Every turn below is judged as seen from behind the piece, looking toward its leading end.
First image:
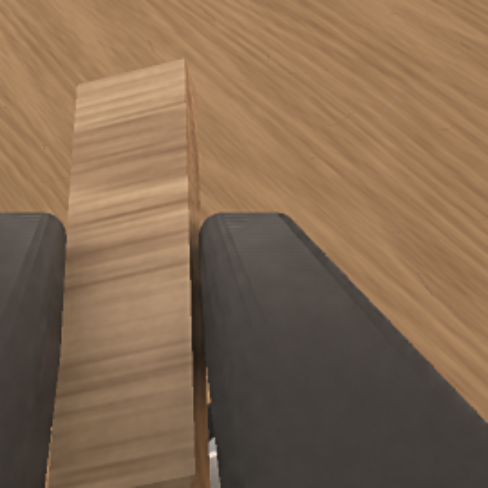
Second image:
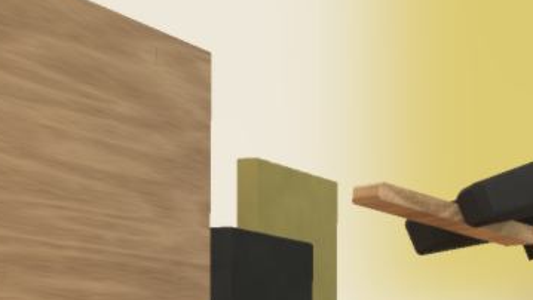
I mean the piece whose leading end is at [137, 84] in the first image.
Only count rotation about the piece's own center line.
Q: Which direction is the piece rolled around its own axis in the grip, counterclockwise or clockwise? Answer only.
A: counterclockwise
